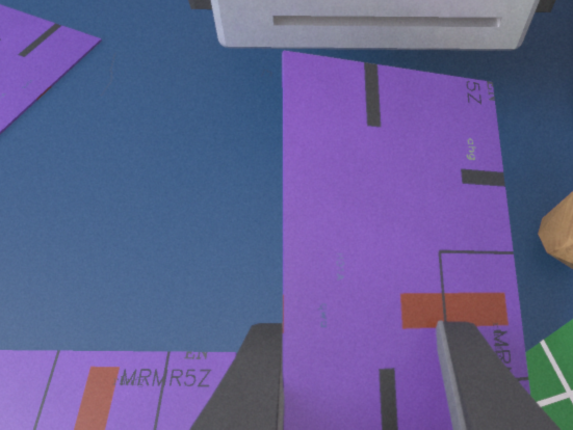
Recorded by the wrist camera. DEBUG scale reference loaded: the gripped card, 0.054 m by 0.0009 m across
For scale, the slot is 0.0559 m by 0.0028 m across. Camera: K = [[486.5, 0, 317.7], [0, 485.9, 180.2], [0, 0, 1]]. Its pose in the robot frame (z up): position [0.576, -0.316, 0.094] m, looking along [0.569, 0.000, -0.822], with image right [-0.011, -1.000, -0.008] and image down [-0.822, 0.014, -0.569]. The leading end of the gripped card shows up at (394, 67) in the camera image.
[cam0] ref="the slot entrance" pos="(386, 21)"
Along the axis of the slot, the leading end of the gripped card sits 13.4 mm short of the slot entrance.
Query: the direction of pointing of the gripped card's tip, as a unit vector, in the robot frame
[0.94, 0.01, 0.34]
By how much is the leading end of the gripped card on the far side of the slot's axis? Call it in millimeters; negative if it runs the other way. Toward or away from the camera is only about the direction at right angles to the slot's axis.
4
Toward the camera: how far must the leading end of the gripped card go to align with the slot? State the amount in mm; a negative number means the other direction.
4
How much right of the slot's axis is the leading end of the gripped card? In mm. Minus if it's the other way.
0
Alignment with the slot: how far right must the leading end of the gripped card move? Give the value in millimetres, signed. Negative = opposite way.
0
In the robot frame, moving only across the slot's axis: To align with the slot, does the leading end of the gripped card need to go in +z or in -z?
+z
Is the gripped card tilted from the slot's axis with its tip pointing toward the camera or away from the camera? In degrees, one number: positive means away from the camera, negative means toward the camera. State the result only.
-22.4
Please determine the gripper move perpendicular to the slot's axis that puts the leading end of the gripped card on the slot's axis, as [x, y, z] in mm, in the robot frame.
[0.2, 1.2, 3.3]
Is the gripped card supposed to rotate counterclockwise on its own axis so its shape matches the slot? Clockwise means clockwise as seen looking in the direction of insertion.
yes
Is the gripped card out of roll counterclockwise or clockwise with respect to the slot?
clockwise
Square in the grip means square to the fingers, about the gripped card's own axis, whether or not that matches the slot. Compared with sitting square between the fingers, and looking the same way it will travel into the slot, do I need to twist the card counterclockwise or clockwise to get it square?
counterclockwise
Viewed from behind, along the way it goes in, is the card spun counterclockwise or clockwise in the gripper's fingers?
clockwise
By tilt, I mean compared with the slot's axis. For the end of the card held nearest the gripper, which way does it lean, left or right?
left
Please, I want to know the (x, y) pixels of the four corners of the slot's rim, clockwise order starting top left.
(272, 15), (502, 17), (498, 27), (273, 25)
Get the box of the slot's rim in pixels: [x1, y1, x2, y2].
[272, 15, 502, 27]
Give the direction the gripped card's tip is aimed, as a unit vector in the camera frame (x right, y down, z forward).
[-0.02, -0.97, 0.26]
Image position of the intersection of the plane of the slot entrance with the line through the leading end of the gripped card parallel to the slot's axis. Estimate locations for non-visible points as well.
(390, 32)
